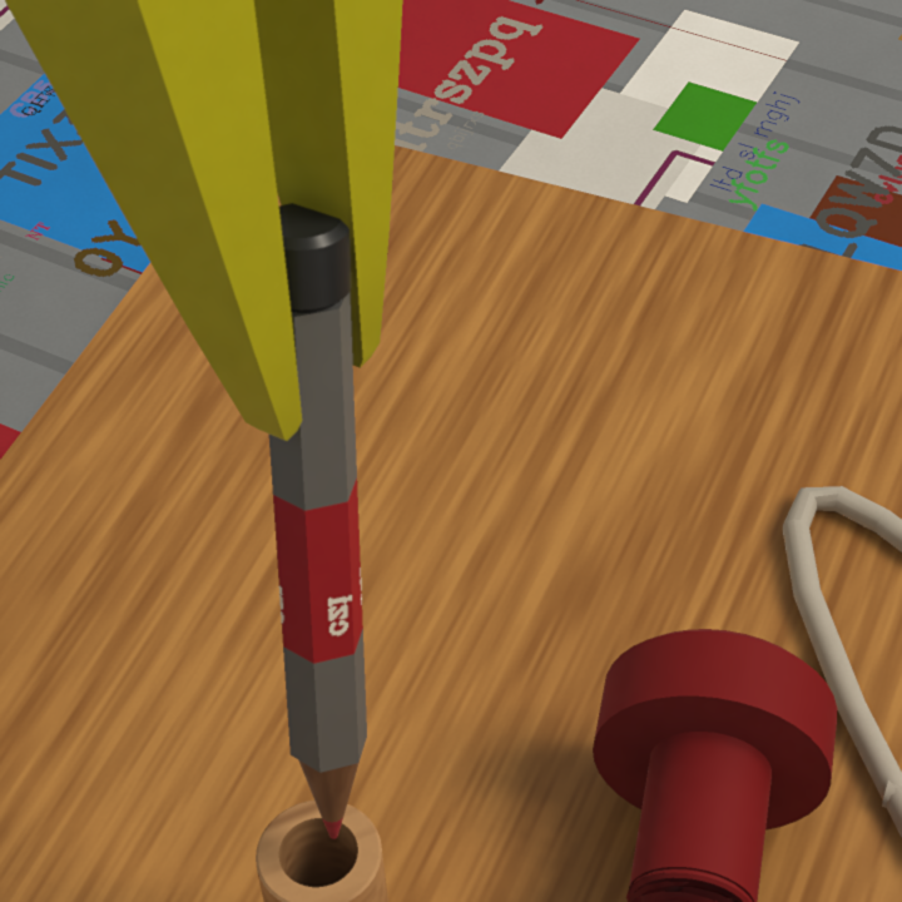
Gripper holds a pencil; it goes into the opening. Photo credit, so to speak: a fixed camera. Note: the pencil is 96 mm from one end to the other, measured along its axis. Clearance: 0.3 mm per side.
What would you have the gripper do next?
Swing the pencil's top 4° to the left and 14° toward the viewer, pivoting on its bottom. Shift the pencil 2.5 mm to the left and 2.6 mm away from the viewer. Then push it straight in.
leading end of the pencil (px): [333, 835]
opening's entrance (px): [318, 852]
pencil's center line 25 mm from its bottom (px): [326, 699]
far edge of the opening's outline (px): [313, 818]
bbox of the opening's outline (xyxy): [278, 817, 358, 887]
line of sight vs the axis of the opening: 31°
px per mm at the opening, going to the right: 7.0
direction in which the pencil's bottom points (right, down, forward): [0.01, 0.83, 0.55]

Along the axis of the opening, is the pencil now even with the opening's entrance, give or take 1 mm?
no
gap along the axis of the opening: 7.8 mm
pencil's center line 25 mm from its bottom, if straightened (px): [318, 735]
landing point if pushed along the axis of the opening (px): [338, 864]
